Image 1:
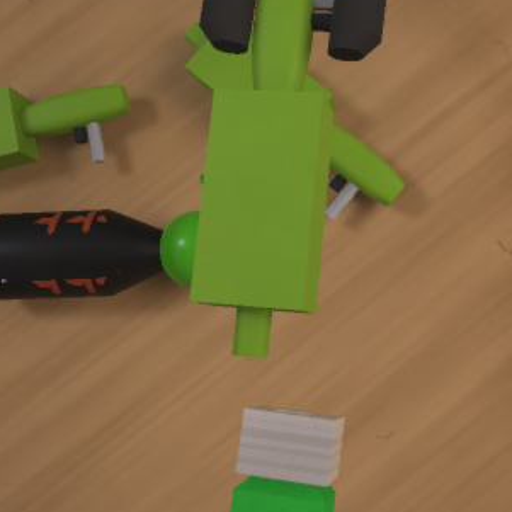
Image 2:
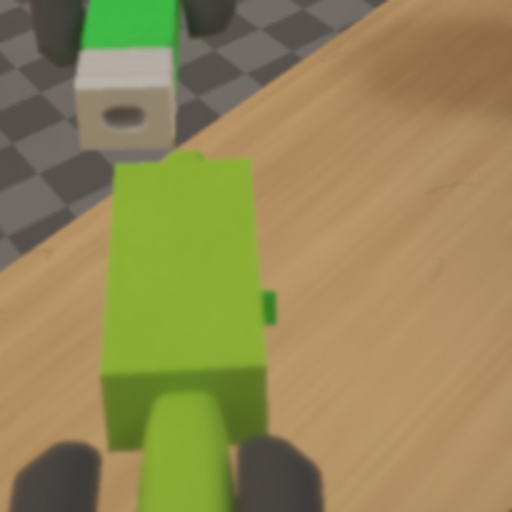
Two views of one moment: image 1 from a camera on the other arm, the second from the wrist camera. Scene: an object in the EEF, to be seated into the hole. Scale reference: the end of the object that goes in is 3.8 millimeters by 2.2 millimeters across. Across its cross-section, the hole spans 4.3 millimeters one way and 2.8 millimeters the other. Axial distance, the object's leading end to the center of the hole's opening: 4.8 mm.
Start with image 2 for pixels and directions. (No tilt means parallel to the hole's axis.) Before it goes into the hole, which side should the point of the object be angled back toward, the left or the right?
It should be angled back toward the right.
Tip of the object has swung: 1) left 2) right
1
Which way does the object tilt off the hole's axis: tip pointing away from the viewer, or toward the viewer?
Away
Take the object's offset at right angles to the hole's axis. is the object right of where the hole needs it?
yes
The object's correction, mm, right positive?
-5.9 mm
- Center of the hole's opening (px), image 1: (296, 412)
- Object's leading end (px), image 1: (249, 356)
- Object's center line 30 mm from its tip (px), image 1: (278, 81)
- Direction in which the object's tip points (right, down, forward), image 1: [-0.09, 0.98, -0.17]
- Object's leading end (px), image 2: (184, 159)
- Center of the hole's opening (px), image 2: (124, 118)
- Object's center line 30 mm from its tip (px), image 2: (186, 438)
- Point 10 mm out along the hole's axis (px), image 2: (116, 191)
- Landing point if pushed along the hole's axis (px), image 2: (186, 125)
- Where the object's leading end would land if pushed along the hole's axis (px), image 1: (243, 404)
